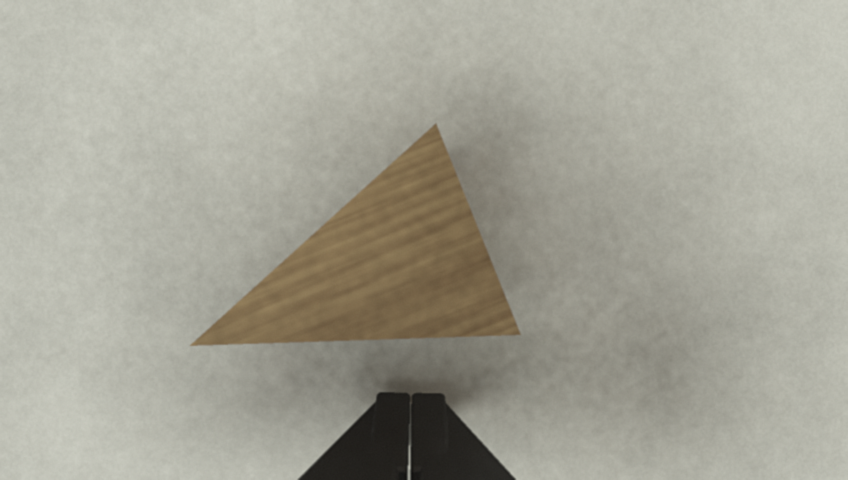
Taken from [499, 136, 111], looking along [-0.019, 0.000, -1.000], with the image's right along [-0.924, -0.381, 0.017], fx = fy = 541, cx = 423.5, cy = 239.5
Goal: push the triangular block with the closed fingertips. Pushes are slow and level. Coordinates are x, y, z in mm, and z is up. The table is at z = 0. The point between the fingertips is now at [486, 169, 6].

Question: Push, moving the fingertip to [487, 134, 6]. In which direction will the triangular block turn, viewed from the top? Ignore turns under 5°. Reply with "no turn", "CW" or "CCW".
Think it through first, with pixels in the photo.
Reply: The push goes from [410, 419] to [475, 251].
In the photo, it goes mostly up.
The center of mass is at [389, 261]. Projected to the push's height, it's at [392, 258].
The push's line passes right of the center of mass.
Pushing up, right of the center of mass, turns it counterclockwise.
Answer: CCW
